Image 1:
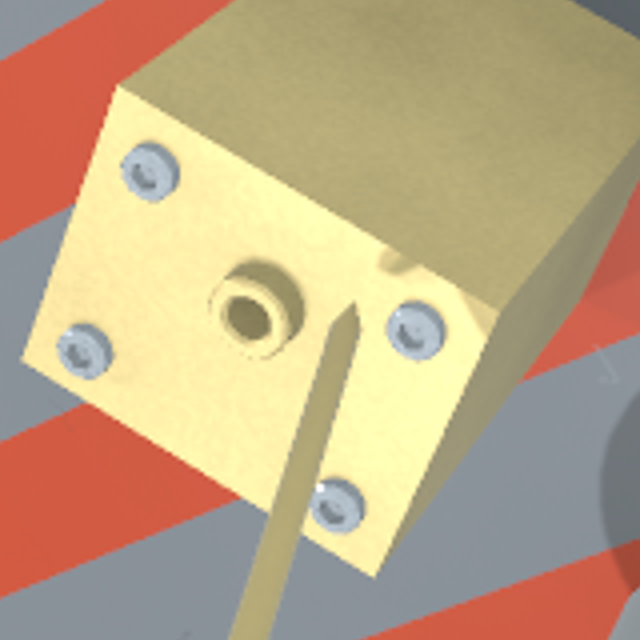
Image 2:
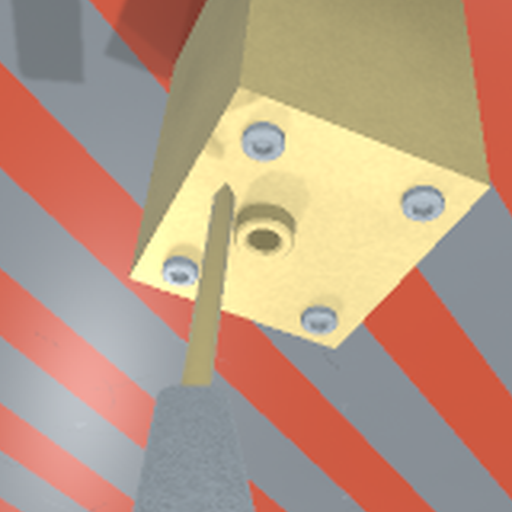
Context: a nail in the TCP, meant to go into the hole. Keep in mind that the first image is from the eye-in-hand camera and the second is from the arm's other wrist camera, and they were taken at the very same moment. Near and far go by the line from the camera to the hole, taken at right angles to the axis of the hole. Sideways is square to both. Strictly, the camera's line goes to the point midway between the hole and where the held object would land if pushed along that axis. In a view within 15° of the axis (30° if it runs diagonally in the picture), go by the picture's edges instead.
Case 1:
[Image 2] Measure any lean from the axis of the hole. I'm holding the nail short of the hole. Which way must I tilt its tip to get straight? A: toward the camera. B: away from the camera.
A
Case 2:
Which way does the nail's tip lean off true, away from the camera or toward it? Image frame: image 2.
Away
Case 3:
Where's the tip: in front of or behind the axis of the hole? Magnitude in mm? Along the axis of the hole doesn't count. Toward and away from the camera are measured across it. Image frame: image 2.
10.4 mm in front
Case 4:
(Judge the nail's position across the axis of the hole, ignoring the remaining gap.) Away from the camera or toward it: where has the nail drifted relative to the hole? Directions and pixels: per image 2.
Toward it
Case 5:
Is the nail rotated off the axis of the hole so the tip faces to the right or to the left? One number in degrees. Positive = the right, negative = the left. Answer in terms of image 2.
-0.1
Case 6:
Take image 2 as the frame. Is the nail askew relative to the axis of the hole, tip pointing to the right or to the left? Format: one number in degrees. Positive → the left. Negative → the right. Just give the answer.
0.1
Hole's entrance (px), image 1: [246, 321]
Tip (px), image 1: [354, 303]
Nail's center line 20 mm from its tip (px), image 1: [305, 458]
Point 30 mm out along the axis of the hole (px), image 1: [24, 542]
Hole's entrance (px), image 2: [263, 242]
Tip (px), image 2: [226, 183]
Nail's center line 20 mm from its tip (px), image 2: [212, 278]
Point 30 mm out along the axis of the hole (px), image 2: [244, 463]
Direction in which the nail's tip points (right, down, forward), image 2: [0.10, -0.49, 0.87]
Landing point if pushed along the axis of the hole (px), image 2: [227, 177]
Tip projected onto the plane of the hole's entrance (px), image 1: [360, 296]
